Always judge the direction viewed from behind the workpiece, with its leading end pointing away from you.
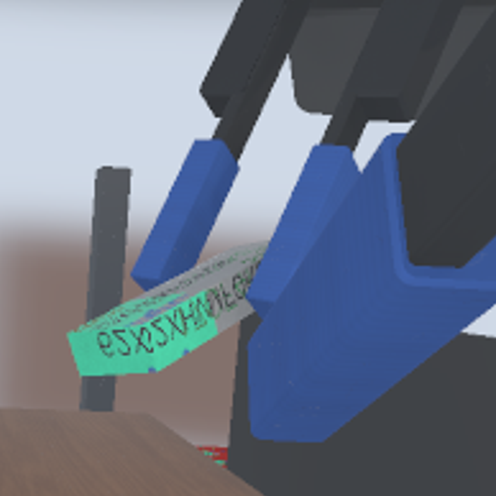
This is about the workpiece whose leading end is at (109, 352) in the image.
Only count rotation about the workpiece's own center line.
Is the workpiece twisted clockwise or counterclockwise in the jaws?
clockwise
